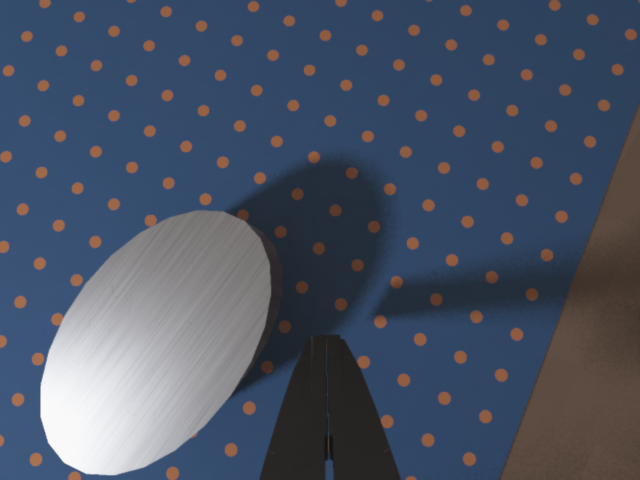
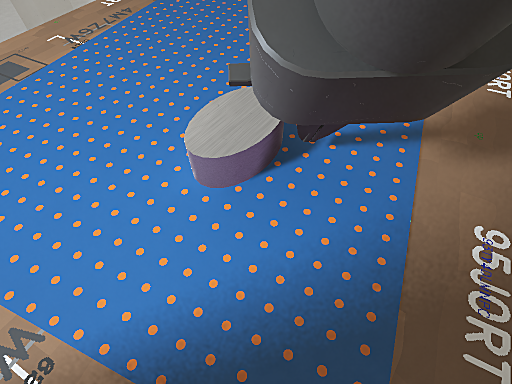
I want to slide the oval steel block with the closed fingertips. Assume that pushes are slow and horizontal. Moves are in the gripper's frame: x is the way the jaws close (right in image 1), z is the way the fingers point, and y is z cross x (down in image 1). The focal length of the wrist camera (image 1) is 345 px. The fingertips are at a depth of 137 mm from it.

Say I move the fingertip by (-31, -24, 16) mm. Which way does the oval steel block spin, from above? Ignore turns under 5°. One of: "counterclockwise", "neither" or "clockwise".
counterclockwise

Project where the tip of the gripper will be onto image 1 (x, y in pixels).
(247, 275)
